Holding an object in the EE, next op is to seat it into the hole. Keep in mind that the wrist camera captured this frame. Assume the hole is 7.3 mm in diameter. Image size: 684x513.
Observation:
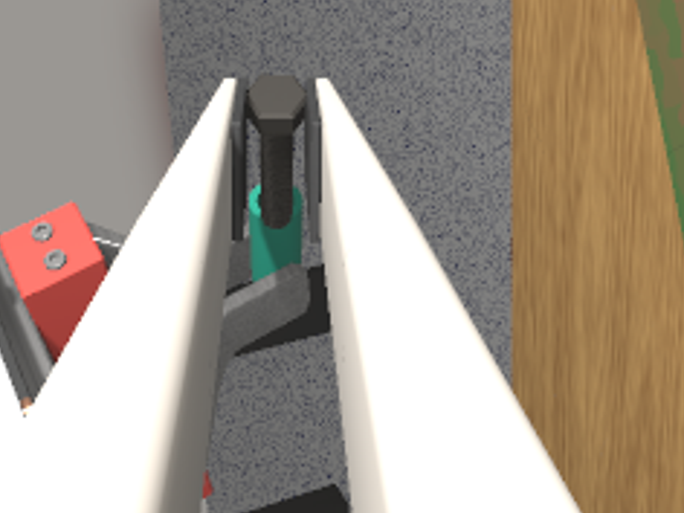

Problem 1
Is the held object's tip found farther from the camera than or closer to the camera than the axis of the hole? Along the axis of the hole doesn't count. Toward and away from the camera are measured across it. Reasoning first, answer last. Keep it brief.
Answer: Tip at (276, 216), hole at (275, 200)
Gap along the axis ≈ 0.5 mm
Pushed straight in, it lands at (276, 218)
Its miss has a component of 17.7 px closer to the camera
Scale that way ≈ 4.02 px/mm
Offset = 17.7 / 4.02 = 4.4 mm
So: Closer

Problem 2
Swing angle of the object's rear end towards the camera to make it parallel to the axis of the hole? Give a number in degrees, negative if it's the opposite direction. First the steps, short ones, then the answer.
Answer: If it were straight, the object would be seen about 40° from end-on
It's seen about 33° from end-on
Its rear end leans 40 - 33 = 7° closer to the camera, so its tip points farther from the camera
So: -7

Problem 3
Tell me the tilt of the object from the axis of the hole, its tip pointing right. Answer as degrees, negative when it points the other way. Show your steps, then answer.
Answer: Tip at (276, 216)
30 mm back along its center line: (276, 116)
If it were straight, that would be at (275, 100)
The difference has a component of 1.3 px right
At about 6.0 px/mm, that's 1.3 / 6.0 = 0.2 mm
Its rear end leans asin(0.2 / 30) = 0° that way
So: 0
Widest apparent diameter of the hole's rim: 37 px
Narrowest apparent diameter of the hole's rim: 28 px
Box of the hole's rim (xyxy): [257, 186, 294, 214]
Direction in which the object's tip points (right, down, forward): [0.00, 0.66, 0.75]
